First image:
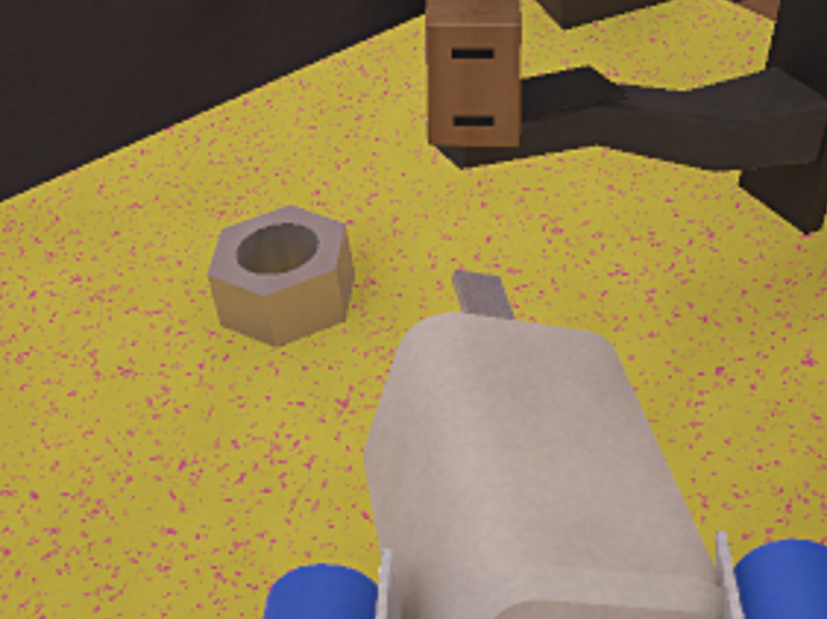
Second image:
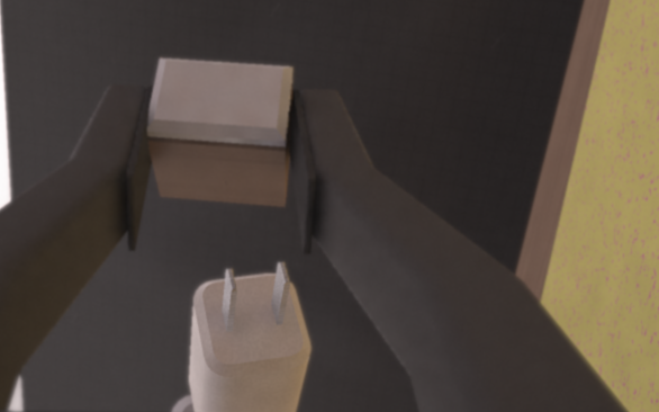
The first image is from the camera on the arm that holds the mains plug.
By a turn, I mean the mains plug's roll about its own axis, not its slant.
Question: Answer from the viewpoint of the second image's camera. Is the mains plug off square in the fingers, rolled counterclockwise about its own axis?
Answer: Yes
